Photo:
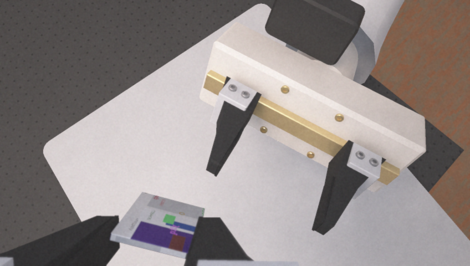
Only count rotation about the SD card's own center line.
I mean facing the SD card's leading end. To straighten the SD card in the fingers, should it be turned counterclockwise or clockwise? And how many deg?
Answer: clockwise, 15°
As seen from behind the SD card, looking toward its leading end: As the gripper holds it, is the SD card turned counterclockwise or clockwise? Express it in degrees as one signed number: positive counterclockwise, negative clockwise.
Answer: -15
